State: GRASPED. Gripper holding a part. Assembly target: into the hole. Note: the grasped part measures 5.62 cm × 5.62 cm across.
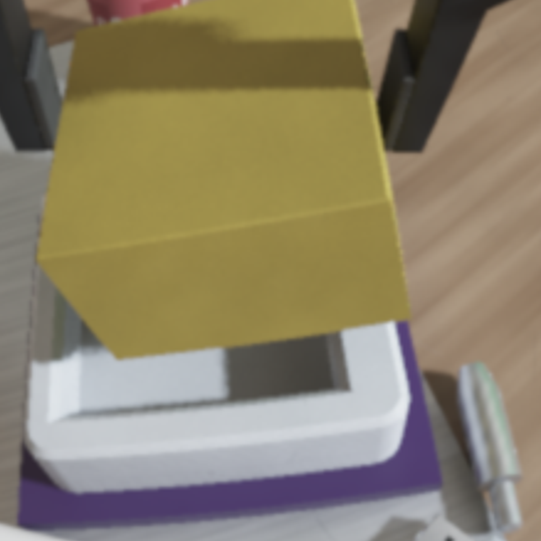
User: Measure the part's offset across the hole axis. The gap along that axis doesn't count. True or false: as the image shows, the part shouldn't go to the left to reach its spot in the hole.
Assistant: False
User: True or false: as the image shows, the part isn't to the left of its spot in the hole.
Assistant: True
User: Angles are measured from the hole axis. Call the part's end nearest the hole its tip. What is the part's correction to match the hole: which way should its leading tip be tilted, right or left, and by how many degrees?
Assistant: Left, 10 degrees
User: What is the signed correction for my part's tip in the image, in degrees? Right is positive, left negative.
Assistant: -10°
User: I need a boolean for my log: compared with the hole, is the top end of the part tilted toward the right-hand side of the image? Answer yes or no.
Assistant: no
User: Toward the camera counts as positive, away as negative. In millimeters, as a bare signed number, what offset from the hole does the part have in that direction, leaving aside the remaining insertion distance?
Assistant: -1.8
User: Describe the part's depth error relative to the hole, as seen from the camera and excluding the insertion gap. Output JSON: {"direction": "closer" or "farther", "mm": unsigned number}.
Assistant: {"direction": "farther", "mm": 1.8}
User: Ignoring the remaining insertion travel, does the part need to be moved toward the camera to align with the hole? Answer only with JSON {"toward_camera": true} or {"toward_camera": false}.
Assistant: {"toward_camera": true}
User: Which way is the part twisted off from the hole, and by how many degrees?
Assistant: Clockwise, 4°
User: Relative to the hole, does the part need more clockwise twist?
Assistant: No.
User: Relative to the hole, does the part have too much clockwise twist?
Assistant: Yes.
